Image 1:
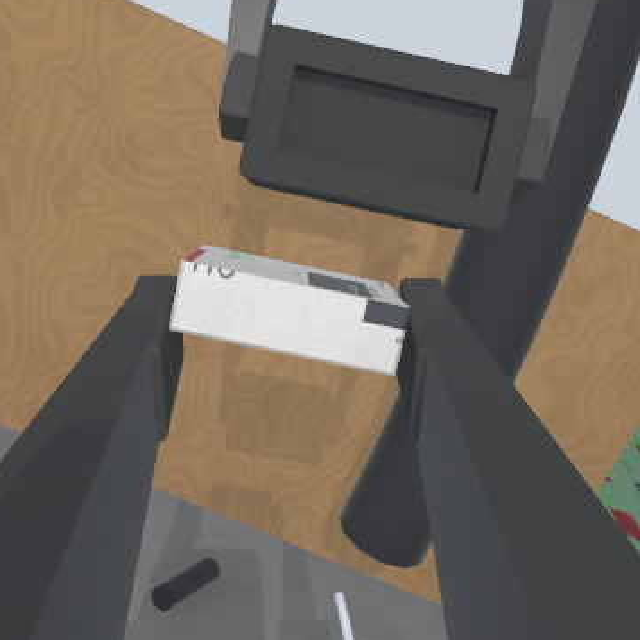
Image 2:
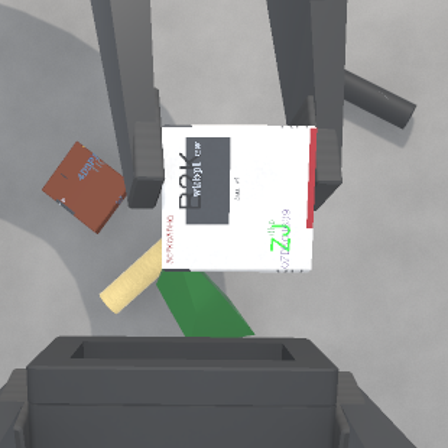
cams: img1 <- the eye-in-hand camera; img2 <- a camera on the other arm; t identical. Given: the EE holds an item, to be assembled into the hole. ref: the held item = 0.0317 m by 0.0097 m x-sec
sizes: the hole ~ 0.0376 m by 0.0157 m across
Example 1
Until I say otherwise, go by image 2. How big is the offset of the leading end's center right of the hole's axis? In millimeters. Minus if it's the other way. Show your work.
Leading end at (234, 271), hole at (182, 350)
Gap along the axis ≈ 11.5 mm
Pushed straight in, it lands at (233, 323)
Its miss has a component of 49.6 px right
Scale that way ≈ 4.99 px/mm
Offset = 49.6 / 4.99 = 9.9 mm
So: 9.9
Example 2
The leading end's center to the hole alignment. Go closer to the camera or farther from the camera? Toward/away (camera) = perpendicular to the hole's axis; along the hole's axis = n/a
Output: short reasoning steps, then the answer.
Leading end at (234, 271), hole at (182, 350)
Gap along the axis ≈ 11.5 mm
Pushed straight in, it lands at (233, 323)
Its miss has a component of 27.5 px farther from the camera
Scale that way ≈ 0.86 px/mm
Offset = 27.5 / 0.86 = 32.0 mm
So: closer
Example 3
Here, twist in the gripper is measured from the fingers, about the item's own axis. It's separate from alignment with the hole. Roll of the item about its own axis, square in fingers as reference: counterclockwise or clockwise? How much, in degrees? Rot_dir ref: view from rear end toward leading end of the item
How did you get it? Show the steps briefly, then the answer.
Across its leading end, its midline runs from (165, 270) to (304, 271)
Square in the fingers, that would run from (166, 271) to (300, 270)
So it's rolled about 11° clockwise
So: clockwise, 11 degrees
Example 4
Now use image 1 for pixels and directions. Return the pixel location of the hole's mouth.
(387, 129)
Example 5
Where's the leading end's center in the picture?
(290, 291)
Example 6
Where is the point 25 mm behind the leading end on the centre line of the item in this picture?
(289, 314)
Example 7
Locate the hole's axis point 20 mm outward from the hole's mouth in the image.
(402, 115)
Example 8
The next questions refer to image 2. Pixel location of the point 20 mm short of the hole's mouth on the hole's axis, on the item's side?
(183, 235)
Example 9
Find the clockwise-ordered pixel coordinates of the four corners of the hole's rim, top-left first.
(83, 341), (282, 343), (295, 360), (69, 358)
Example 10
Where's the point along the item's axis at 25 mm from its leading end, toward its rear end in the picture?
(237, 151)
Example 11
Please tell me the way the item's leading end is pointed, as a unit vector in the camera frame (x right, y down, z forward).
[-0.01, 0.98, 0.19]
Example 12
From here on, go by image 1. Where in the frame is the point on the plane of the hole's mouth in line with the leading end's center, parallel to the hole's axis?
(290, 285)
